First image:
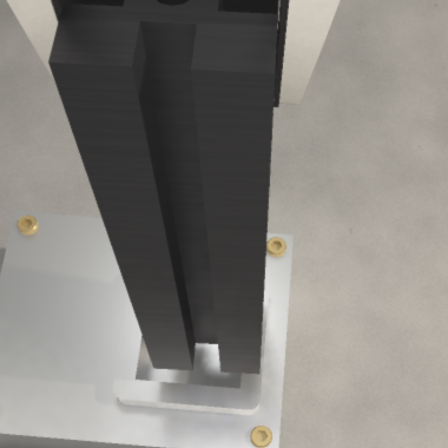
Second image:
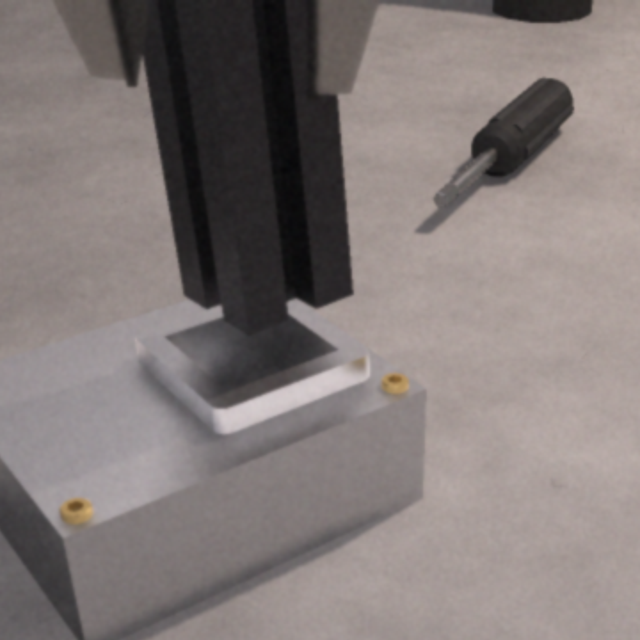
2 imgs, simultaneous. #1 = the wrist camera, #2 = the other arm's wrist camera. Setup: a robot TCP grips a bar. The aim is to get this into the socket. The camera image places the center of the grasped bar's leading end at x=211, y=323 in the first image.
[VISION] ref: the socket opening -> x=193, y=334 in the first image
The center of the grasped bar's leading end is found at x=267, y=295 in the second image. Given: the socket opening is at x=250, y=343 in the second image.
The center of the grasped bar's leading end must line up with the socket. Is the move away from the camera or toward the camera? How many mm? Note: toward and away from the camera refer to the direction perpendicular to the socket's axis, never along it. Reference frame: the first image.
Away, 1.3 mm
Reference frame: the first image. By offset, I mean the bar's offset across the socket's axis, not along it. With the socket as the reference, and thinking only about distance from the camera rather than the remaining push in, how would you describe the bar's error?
Closer to the camera than the target
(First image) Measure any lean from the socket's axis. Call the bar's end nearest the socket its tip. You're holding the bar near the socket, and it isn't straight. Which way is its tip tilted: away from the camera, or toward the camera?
toward
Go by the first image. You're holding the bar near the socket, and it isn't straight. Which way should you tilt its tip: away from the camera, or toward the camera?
away
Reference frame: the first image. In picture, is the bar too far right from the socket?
Yes
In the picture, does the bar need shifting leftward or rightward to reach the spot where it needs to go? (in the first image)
It needs shifting leftward.
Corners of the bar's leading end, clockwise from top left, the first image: x=165, y=275, x=264, y=280, x=259, y=374, x=153, y=368
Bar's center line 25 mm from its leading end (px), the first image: x=206, y=282
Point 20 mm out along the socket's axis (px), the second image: x=245, y=269
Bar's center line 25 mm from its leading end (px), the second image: x=255, y=196
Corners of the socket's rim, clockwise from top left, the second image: x=164, y=336, x=270, y=300, x=339, y=349, x=227, y=391
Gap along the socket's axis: 11.5 mm
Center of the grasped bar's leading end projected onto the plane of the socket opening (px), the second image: x=270, y=336
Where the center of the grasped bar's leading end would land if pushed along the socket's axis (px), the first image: x=212, y=336
